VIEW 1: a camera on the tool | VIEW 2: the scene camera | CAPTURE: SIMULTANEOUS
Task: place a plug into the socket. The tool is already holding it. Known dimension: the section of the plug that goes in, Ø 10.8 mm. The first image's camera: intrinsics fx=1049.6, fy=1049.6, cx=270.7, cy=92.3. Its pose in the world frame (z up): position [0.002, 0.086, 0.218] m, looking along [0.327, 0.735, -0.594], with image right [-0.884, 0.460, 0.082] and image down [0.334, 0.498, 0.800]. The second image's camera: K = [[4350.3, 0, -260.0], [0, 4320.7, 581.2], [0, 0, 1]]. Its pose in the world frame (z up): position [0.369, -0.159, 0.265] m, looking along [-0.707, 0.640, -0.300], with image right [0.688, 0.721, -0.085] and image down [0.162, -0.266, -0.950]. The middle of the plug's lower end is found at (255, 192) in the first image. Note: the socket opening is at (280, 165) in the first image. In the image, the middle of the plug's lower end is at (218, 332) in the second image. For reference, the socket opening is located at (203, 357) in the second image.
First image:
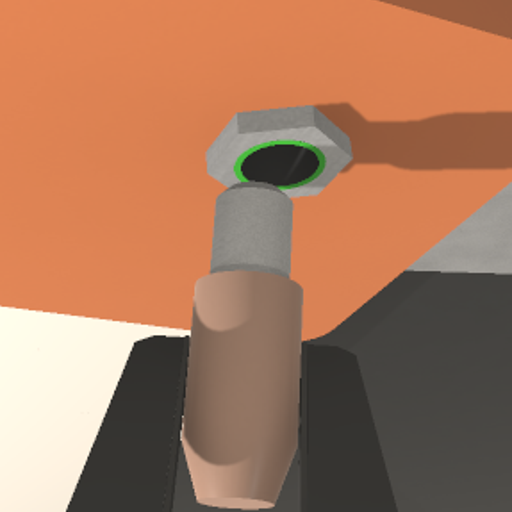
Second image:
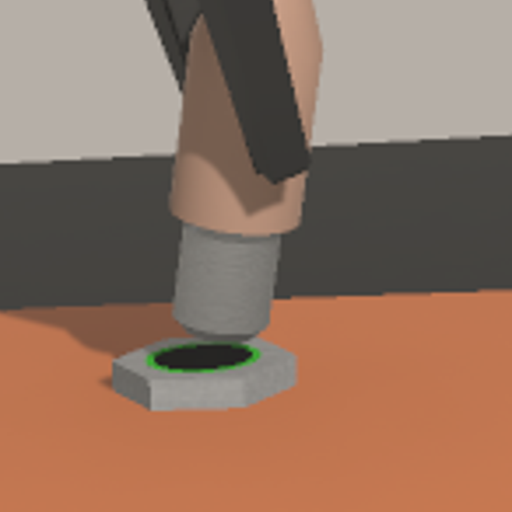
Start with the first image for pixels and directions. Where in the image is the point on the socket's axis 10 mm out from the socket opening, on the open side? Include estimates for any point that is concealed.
(286, 227)
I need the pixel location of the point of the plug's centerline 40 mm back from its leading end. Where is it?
(236, 495)
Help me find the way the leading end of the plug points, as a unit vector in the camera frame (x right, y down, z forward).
[0.05, -0.87, 0.48]
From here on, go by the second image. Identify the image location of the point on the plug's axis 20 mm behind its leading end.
(241, 162)
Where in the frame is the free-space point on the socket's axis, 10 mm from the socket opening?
(198, 272)
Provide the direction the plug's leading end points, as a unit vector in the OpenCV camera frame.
[-0.08, 0.92, 0.38]
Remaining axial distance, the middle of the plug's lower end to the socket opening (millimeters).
3.7 mm
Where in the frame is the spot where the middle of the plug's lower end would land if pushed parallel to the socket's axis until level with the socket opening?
(220, 364)
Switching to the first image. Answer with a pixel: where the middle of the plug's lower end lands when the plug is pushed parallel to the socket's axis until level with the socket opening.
(253, 170)
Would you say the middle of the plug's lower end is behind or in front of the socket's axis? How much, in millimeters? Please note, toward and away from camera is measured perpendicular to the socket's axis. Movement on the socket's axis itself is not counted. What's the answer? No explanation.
Behind, 0.4 mm
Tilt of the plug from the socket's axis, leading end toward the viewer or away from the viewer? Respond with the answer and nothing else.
Toward
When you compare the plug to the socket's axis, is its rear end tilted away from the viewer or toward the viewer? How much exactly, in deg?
Away, 7°
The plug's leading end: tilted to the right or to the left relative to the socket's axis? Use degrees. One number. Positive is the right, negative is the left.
8
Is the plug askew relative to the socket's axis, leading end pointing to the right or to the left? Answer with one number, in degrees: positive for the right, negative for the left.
8
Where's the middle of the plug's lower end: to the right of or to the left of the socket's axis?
Left
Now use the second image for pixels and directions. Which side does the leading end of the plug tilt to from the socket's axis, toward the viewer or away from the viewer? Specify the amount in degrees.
Away, 4°
